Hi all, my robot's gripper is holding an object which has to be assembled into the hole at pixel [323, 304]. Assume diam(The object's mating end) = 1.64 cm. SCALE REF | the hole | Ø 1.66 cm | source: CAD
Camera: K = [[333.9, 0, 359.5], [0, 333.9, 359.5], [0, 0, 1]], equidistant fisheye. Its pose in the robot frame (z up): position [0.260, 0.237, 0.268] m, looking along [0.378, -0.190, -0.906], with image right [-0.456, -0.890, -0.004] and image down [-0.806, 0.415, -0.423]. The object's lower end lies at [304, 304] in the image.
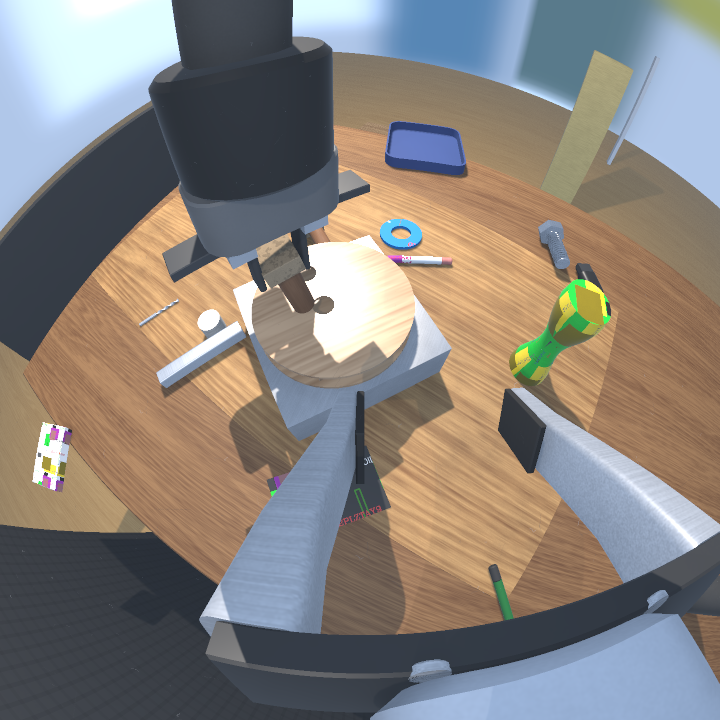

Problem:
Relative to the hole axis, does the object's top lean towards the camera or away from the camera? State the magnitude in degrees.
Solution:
2° towards
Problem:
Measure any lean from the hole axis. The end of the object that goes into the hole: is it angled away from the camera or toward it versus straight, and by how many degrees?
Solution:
Away from the camera, 2°
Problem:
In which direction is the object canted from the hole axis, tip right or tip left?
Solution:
Right
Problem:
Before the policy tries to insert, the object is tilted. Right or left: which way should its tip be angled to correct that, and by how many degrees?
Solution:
Left, 9 degrees
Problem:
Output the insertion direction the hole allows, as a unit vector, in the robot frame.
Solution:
[0.00, 0.00, -1.00]
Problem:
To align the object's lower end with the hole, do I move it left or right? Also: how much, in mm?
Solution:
14 mm right
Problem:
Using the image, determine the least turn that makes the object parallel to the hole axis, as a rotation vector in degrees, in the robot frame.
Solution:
[9, 0, 0]
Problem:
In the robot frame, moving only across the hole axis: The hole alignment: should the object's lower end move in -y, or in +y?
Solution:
-y
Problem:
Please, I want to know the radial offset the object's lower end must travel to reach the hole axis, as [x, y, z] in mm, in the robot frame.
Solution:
[-5.1, -12.7, 0.0]
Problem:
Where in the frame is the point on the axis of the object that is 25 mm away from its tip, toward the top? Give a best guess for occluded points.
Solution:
[293, 286]
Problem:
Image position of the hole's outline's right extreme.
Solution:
[334, 302]
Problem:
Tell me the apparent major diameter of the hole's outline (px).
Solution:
22
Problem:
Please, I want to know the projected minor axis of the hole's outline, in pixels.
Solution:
18
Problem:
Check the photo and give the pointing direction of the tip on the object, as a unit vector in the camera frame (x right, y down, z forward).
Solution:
[0.14, 0.35, 0.93]
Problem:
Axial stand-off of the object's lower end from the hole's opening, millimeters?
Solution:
3 mm
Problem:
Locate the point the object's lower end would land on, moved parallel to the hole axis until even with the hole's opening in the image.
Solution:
[304, 306]
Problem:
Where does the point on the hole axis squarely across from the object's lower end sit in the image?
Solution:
[322, 302]
